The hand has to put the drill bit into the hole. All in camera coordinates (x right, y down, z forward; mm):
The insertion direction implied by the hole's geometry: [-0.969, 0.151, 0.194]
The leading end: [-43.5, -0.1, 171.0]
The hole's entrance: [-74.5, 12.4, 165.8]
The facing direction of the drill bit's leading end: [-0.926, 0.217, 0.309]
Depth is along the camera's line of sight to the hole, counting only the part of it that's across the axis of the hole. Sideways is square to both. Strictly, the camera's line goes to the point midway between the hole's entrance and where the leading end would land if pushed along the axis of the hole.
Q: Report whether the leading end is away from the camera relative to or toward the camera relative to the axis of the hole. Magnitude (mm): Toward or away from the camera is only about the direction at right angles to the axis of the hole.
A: Away, 11.5 mm
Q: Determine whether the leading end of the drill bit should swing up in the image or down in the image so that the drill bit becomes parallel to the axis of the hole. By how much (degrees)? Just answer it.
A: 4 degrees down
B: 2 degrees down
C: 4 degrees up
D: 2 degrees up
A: C
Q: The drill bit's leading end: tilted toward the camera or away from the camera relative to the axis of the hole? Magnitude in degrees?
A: Away, 7 degrees
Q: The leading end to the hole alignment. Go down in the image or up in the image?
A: Down
